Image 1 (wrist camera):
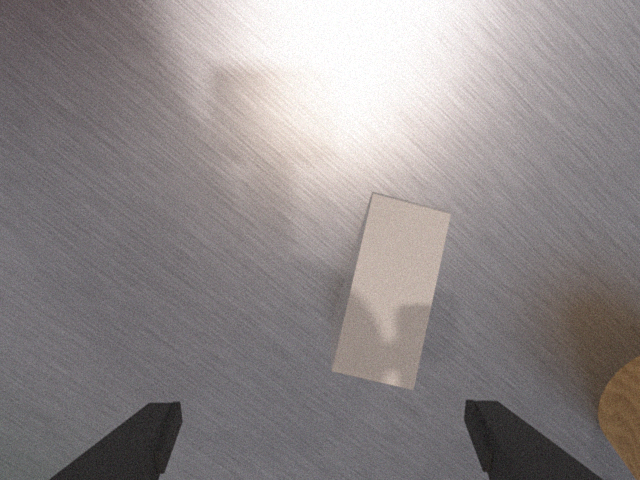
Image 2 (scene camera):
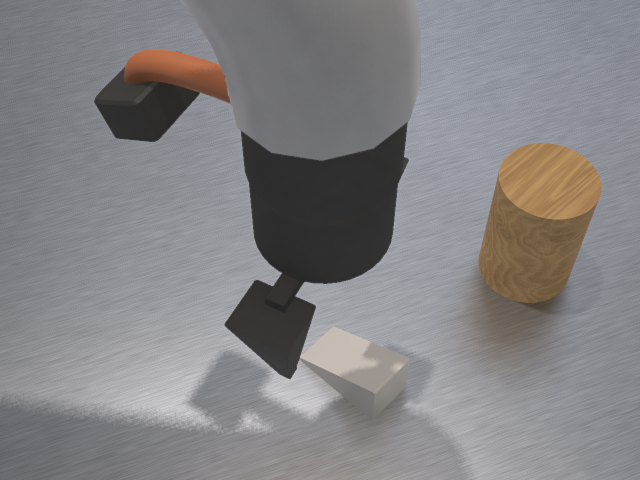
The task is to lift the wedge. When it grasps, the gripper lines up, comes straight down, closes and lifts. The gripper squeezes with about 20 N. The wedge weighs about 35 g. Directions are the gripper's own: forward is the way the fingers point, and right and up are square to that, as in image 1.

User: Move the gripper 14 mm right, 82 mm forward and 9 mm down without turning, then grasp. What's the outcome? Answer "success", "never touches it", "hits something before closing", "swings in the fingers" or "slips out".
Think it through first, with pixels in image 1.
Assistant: Open fingertips: (268, 293) and (444, 292)
Their height above the table: 17 mm
Way in: clear.
The fingers overlap it by 7 mm from their tips.
Width at the pads: 32 mm
Once gripped, the pads press on it about 15° from head-on.
Weight: about 35 g
Center of mass: (383, 302), 6 mm horizontally from the middle of where it's gripped
The pads can hold that.
Answer: success

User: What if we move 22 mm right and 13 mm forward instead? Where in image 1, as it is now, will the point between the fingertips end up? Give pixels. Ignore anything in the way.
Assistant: (405, 376)

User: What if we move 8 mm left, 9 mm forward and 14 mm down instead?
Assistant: (295, 430)

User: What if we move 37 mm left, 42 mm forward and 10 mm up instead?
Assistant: (203, 295)
